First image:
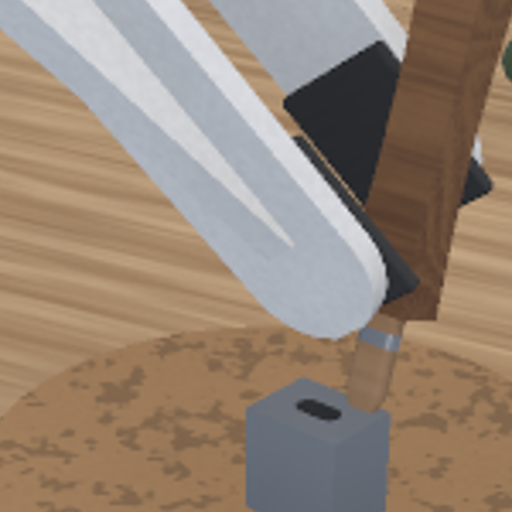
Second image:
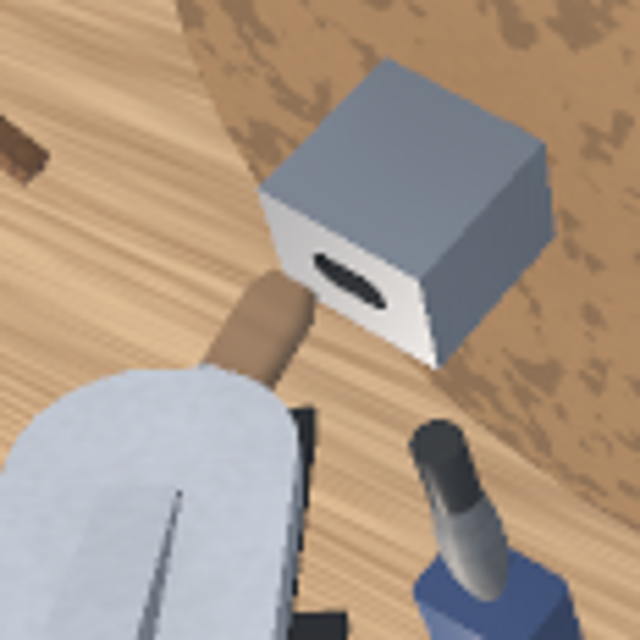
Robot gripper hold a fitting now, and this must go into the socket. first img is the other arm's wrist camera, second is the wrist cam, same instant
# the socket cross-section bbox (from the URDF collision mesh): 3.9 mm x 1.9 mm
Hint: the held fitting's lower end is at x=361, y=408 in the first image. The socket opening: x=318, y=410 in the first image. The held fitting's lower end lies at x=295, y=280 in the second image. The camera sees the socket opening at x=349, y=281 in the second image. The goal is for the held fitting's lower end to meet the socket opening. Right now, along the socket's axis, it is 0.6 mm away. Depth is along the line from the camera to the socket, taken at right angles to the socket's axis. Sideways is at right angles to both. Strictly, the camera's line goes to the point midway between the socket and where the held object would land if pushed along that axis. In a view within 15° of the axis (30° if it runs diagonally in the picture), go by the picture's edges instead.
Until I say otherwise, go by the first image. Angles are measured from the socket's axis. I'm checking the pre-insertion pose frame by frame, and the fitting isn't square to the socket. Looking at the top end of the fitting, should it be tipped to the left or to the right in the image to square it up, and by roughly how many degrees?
To the left, about 12°

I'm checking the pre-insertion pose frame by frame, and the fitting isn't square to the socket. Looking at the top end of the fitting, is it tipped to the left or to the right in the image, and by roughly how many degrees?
To the right, about 12°

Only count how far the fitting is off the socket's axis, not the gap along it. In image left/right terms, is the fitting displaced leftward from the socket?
No

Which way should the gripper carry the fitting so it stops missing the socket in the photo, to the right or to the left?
It should carry it to the left.

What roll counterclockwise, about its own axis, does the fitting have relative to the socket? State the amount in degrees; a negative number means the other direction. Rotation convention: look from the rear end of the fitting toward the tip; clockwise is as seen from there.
-1

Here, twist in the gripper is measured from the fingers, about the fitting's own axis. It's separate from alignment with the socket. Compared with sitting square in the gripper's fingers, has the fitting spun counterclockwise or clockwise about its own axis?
clockwise

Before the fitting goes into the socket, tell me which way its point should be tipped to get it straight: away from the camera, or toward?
Away

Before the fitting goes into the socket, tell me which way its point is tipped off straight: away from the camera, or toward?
Toward
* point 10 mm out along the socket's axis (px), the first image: x=322, y=292
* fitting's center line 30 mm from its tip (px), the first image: x=461, y=16
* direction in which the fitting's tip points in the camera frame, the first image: [-0.24, 0.93, 0.28]
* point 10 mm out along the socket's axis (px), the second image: x=198, y=445
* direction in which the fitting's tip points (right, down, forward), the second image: [0.50, -0.86, 0.09]
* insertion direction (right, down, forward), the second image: [0.56, -0.71, 0.42]
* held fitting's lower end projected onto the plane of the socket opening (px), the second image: x=303, y=272
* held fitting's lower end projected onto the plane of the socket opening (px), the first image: x=361, y=415
